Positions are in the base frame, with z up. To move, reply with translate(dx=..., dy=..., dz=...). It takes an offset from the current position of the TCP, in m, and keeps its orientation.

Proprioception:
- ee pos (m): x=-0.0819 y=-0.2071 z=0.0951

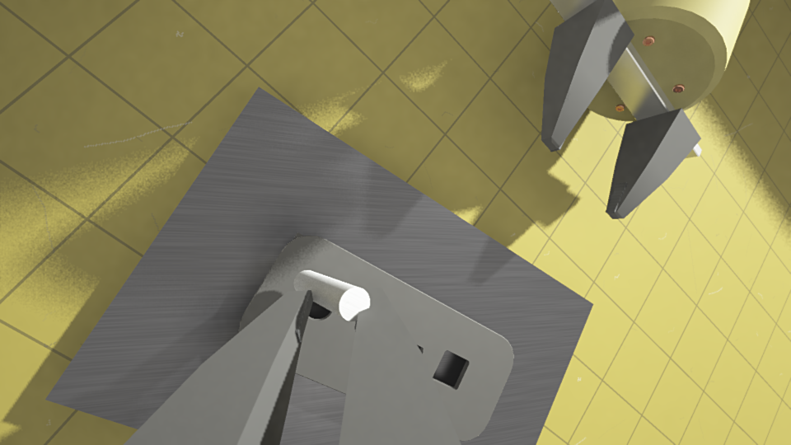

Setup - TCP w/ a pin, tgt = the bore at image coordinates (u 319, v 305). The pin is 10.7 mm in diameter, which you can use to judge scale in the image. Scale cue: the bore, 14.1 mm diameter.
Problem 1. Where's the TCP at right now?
x=-0.0819 y=-0.2071 z=0.0951
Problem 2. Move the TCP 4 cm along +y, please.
translate(dx=0.0000, dy=0.0400, dz=0.0000)
